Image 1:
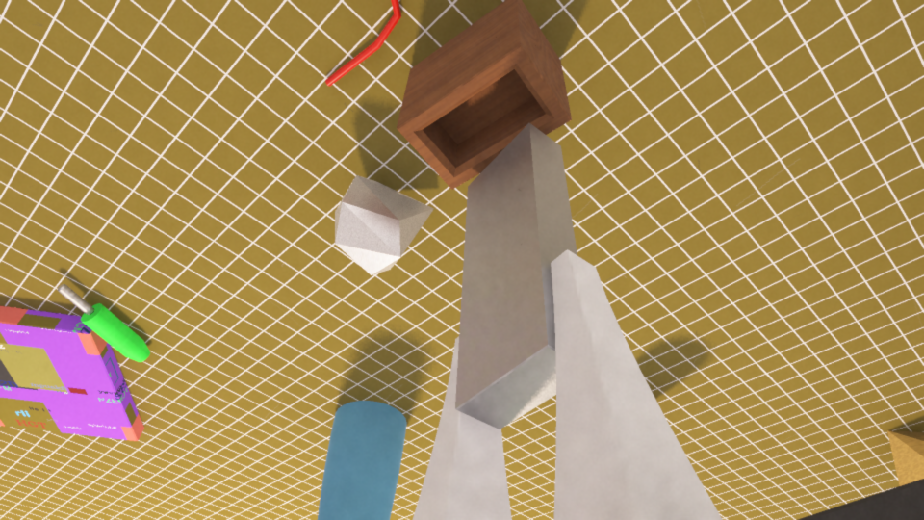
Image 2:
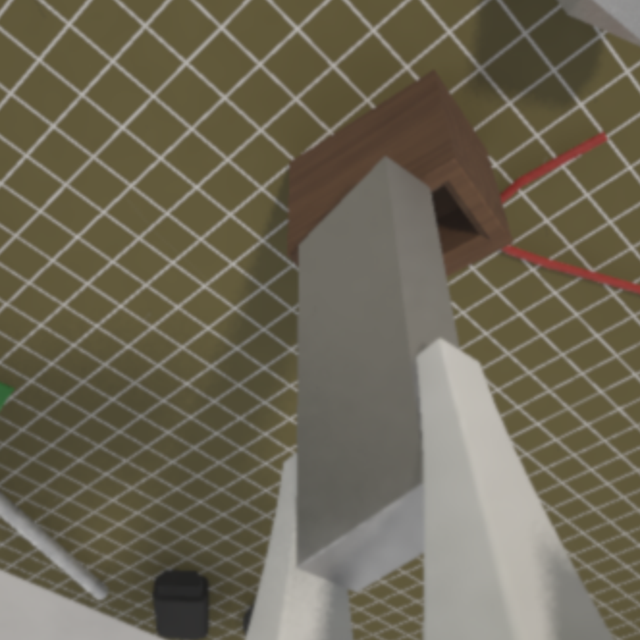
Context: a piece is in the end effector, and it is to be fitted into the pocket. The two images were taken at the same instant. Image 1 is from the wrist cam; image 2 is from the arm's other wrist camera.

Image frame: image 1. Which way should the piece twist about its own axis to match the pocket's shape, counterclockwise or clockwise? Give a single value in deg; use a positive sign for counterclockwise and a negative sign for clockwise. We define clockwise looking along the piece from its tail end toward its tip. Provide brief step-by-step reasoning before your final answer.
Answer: Across its tip, its midline runs from (497, 155) to (528, 177)
Matched to the pocket, that would run from (501, 152) to (523, 180)
So it's rolled about 16° counterclockwise
Final answer: -16
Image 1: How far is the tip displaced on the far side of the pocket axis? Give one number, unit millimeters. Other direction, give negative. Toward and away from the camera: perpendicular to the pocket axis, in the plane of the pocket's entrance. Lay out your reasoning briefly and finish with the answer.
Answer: Image 1: tip at (512, 166), pocket at (482, 124)
Image 2: tip at (362, 216), pocket at (399, 250)
Let g be the gap along the axis, d the offset away from image 1's camera, and s the offset to the right in image 1
s ≈ 8.1 mm
In image 1 it looks 11.1 mm out along the axis: 0.5 g + 0.86 d - 0.04 s = 11.1
In image 2 it looks -7.7 mm out along the axis: 0.63 g - 0.77 d - 0.11 s = -7.7
Solving: g = 3.2 mm, d = 11.4 mm
Final answer: +11.4
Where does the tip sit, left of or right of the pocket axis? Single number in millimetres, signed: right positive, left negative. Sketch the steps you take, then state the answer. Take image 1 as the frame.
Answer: Tip at (512, 166), pocket at (482, 124)
Gap along the axis ≈ 3.2 mm
Pushed straight in, it lands at (512, 160)
Its miss has a component of 29.4 px right
Scale that way ≈ 3.62 px/mm
Offset = 29.4 / 3.62 = 8.1 mm
Final answer: +8.1
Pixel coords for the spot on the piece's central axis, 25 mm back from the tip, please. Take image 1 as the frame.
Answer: (515, 223)
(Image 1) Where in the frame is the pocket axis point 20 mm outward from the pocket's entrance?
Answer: (481, 167)
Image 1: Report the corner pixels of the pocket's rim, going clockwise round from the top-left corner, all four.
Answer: (421, 132), (514, 71), (546, 116), (455, 171)
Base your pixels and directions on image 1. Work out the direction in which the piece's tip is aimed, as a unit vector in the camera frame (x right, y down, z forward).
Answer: [0.04, -0.69, 0.73]
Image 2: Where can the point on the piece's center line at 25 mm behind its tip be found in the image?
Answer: (368, 300)
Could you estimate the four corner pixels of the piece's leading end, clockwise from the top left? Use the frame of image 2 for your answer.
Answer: (385, 155), (429, 186), (341, 270), (299, 244)
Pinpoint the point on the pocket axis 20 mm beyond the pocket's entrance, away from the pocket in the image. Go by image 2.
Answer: (407, 314)
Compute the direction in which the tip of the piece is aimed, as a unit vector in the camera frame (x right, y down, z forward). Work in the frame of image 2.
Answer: [0.01, -0.71, 0.70]
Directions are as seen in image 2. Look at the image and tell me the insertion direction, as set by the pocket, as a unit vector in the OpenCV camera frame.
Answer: [0.01, -0.71, 0.70]
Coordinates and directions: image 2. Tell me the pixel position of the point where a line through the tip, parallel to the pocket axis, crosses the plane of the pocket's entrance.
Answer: (361, 206)
